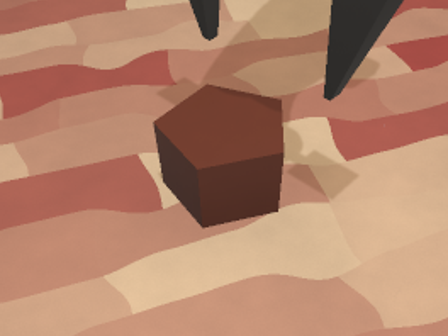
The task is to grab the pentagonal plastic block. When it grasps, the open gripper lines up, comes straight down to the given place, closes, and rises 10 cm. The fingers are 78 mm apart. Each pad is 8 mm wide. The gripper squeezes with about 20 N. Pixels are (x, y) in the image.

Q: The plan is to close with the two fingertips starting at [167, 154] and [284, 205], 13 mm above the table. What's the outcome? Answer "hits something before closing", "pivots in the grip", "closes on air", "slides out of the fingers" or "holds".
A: holds
